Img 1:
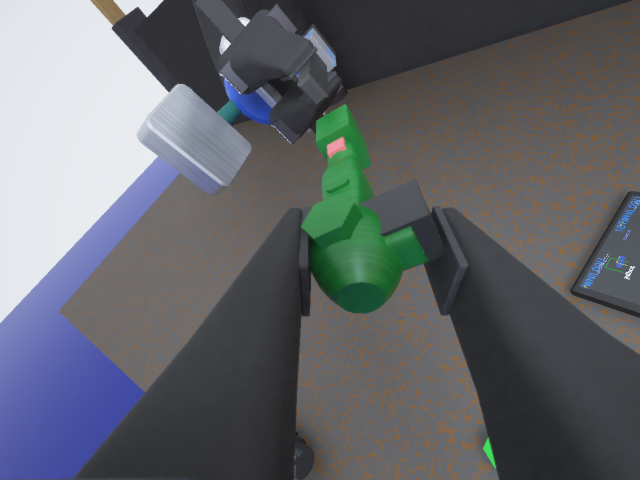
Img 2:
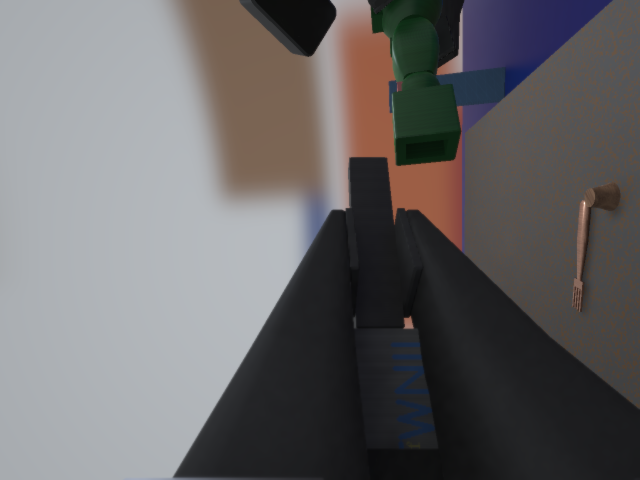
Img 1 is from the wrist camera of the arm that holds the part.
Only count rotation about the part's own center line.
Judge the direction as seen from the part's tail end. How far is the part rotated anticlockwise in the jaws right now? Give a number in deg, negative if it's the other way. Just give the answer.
+30
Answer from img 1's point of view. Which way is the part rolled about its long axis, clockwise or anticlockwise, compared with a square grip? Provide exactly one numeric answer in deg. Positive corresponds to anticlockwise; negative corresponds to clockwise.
+30
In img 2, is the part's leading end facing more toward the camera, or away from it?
Toward
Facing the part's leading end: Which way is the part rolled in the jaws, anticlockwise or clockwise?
Clockwise
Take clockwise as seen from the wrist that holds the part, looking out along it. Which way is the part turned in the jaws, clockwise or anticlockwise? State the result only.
Anticlockwise
